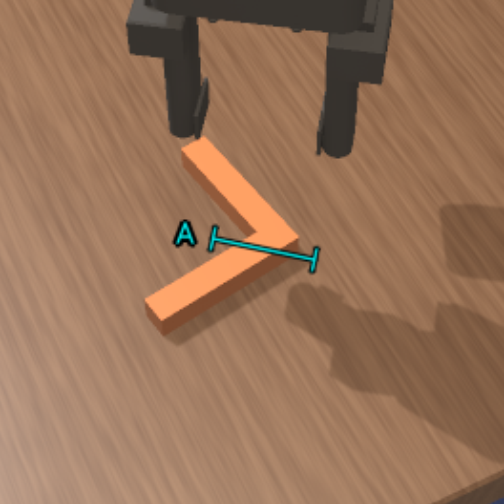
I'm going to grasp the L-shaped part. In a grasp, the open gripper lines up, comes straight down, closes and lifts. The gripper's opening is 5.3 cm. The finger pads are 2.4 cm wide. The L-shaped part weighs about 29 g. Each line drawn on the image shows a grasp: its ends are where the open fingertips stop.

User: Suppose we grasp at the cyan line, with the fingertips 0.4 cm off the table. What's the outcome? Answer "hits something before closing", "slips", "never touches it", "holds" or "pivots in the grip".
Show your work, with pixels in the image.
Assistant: Open fingertips: (213, 238) and (314, 259)
Way in: clear.
The fingers overlap it by 1.0 cm from their tips.
Width at the pads: 3.2 cm
Once gripped, the pads press on it about 20° from head-on.
Weight: about 29 g
Center of mass: (226, 236), 2.0 cm horizontally from the middle of where it's gripped
The pads can hold that.
Answer: holds
